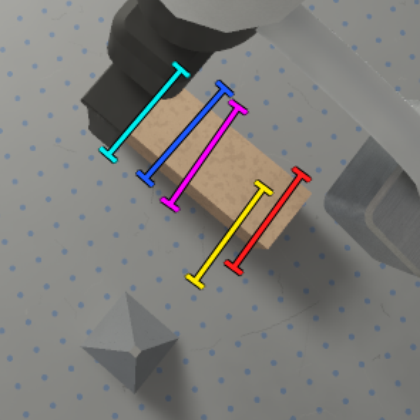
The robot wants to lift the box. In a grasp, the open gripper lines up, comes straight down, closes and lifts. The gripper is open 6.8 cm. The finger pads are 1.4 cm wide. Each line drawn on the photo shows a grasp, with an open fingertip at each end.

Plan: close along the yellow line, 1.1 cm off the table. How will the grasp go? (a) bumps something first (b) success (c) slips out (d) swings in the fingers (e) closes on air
a
